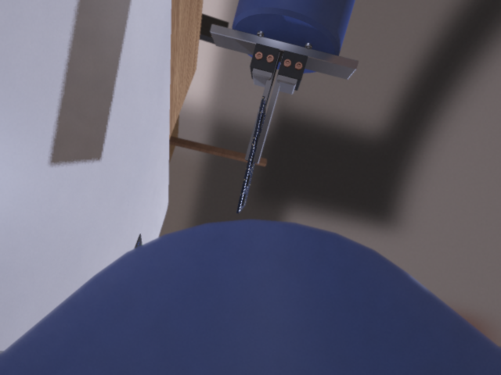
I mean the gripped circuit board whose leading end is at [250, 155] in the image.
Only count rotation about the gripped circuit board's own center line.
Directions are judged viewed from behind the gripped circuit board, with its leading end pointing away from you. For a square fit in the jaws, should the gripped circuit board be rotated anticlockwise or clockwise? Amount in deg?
3° anticlockwise
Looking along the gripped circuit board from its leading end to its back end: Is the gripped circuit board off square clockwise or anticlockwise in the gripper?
anticlockwise
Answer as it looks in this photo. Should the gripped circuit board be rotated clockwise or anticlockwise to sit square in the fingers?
clockwise
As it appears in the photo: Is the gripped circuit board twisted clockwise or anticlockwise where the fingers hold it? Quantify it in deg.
3° anticlockwise
